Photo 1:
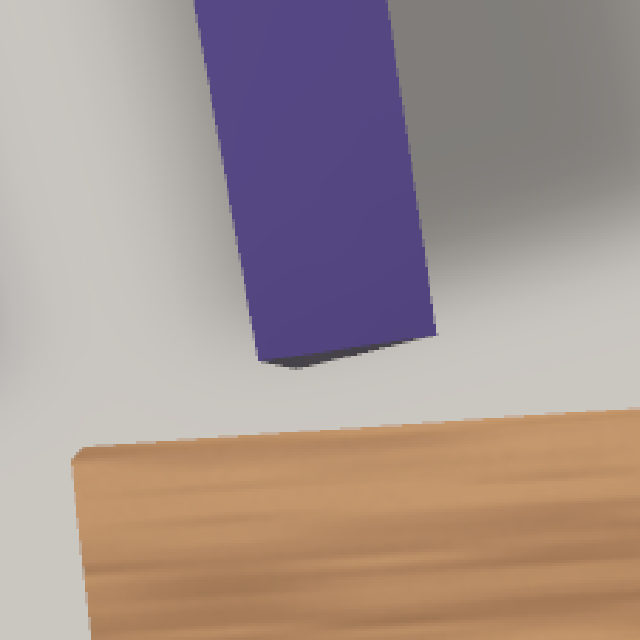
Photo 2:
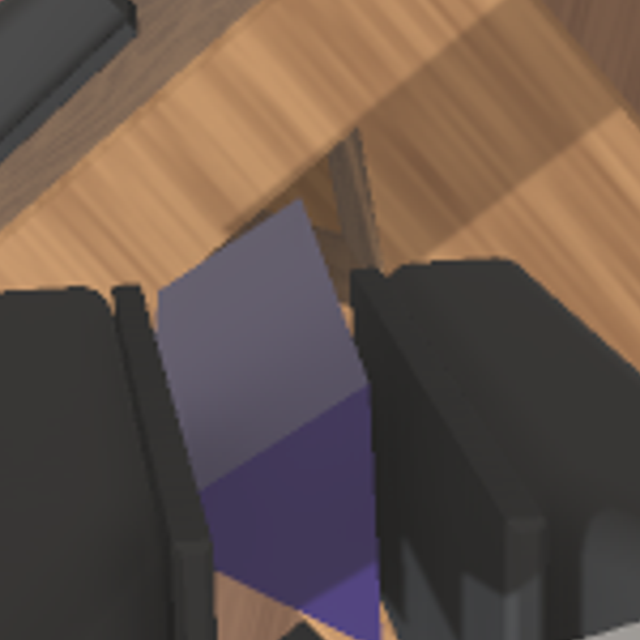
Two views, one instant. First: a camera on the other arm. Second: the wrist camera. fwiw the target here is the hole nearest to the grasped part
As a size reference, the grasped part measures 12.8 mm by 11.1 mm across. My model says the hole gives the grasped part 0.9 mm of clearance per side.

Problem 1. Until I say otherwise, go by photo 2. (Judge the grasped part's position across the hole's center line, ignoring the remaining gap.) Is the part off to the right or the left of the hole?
It's off to the left.
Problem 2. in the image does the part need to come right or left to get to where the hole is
right
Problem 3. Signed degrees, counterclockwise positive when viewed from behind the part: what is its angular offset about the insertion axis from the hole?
-8
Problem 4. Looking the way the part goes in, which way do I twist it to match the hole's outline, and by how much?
Counterclockwise, 8°
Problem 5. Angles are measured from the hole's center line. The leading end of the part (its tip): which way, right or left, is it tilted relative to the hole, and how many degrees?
Right, 4°
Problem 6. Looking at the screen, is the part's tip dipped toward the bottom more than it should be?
Yes
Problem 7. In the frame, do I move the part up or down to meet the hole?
up
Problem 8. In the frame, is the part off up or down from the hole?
down
